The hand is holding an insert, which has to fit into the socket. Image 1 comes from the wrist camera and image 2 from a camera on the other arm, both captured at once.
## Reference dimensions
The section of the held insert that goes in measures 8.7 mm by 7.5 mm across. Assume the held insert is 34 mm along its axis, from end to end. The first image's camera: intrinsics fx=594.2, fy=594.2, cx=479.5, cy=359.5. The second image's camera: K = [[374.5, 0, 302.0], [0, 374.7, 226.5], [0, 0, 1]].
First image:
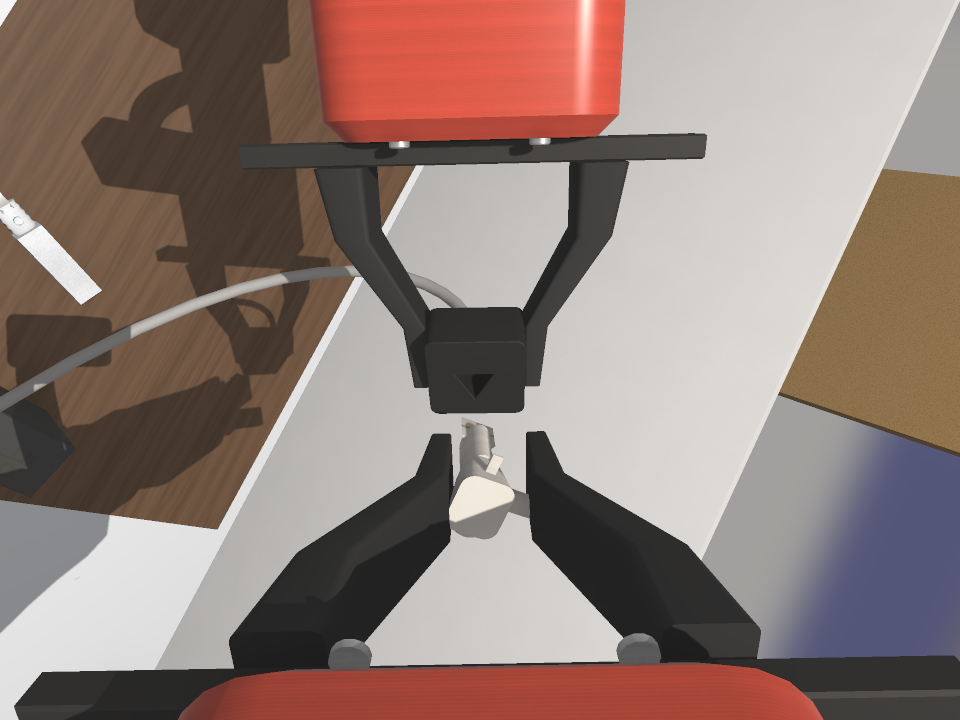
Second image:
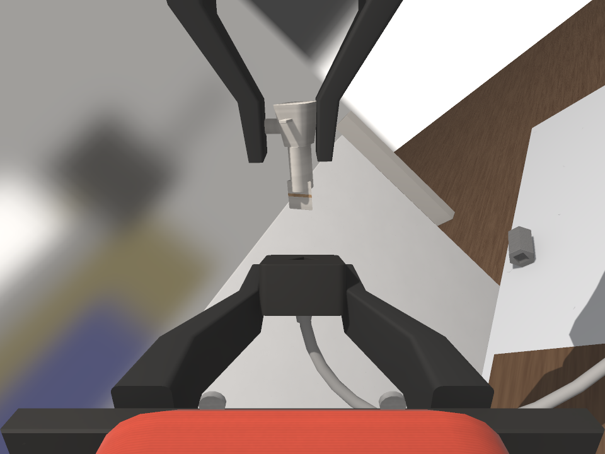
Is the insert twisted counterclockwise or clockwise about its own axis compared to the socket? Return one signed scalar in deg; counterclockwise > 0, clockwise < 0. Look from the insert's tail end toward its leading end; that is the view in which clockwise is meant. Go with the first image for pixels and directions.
-25

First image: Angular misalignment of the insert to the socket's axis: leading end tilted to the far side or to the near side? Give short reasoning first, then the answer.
If it were straight, the insert would be seen about 47° from end-on
It's seen about 27° from end-on
Its tail end leans 47 - 27 = 20° to the near side, so its leading end points to the far side
So: far side

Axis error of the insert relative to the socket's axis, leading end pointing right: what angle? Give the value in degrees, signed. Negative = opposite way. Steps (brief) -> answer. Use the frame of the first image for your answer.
Leading end at [473, 430]
30 mm back along its center line: [478, 496]
If it were straight, that would be at [470, 530]
The difference has a component of 7.2 px right
At about 4.65 px/mm, that's 7.2 / 4.65 = 1.5 mm
Its tail end leans asin(1.5 / 30) = 3° that way, so its leading end points left
So: -3

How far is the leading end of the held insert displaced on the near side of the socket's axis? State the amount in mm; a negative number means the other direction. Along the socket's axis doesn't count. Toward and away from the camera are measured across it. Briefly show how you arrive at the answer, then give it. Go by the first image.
The first image: leading end at [473, 430], socket at [474, 383]
The second image: leading end at [303, 207], socket at [303, 258]
Let g be the gap along the axis, d the offset away from the first image's camera, and s the offset to the right in the first image
s ≈ 0.0 mm
In the first image it looks 12.1 mm out along the axis: 0.67 g + 0.74 d = 12.1
In the second image it looks 17.7 mm out along the axis: 0.99 g + 0.12 d + 0.01 s = 17.7
Solving: g = 17.9 mm, d = 0.2 mm
So: -0.2
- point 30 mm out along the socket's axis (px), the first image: [472, 466]
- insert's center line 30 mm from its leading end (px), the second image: [297, 117]
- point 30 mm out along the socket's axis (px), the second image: [303, 171]
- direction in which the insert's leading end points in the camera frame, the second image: [0.07, 0.93, 0.37]
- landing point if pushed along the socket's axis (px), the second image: [303, 258]
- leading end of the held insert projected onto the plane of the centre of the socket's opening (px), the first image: [474, 383]
